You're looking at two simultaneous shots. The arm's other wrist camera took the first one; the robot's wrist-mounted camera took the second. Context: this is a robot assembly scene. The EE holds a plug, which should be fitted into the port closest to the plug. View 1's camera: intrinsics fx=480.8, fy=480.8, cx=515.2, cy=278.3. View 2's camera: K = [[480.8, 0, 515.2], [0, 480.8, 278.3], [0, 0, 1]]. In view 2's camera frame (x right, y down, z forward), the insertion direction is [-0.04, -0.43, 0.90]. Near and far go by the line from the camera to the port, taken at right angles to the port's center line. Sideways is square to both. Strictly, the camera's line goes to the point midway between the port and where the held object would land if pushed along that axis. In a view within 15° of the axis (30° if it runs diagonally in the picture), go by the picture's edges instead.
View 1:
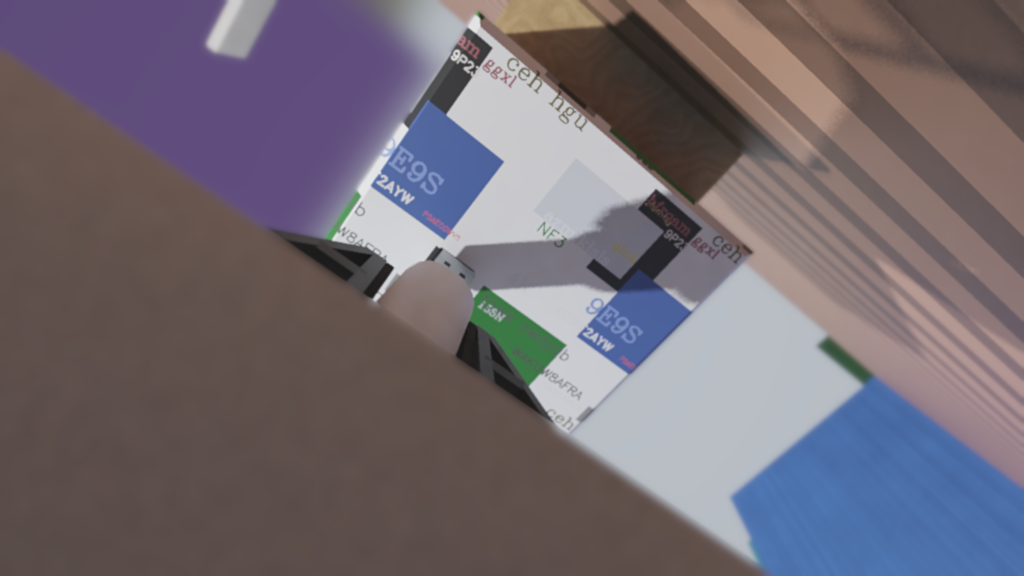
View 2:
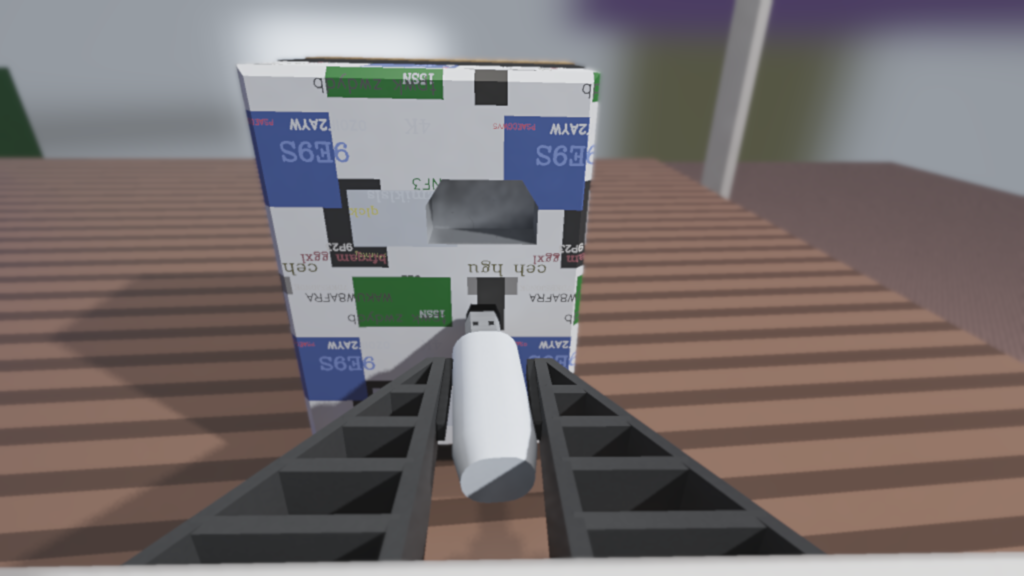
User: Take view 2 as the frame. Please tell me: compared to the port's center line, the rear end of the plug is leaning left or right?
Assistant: Right
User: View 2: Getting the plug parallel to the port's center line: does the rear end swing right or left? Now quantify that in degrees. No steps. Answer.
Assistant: Left, 4°
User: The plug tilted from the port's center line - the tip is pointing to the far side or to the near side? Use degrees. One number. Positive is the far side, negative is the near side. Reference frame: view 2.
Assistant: 1
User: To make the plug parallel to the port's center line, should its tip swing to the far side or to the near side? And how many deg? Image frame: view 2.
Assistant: Near side, 1°
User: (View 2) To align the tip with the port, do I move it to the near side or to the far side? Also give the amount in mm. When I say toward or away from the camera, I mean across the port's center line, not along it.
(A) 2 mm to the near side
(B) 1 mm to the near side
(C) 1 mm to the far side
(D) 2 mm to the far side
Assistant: B
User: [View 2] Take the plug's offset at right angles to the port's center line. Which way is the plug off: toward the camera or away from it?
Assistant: Away from the camera, 1 mm.
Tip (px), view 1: [449, 274]
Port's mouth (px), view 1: [447, 273]
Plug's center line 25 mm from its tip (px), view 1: [417, 325]
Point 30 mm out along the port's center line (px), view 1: [421, 343]
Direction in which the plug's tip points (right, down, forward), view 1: [0.06, -0.31, 0.95]
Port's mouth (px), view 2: [483, 317]
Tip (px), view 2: [481, 324]
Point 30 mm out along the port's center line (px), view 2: [479, 399]
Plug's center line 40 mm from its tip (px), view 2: [494, 447]
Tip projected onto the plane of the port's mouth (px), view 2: [482, 320]
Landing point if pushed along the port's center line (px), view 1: [450, 271]
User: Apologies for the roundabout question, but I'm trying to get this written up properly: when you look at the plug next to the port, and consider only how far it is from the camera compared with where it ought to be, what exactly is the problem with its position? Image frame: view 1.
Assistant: It's too close to the camera
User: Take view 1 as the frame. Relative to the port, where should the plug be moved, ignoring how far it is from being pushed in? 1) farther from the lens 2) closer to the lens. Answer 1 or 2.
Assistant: 1
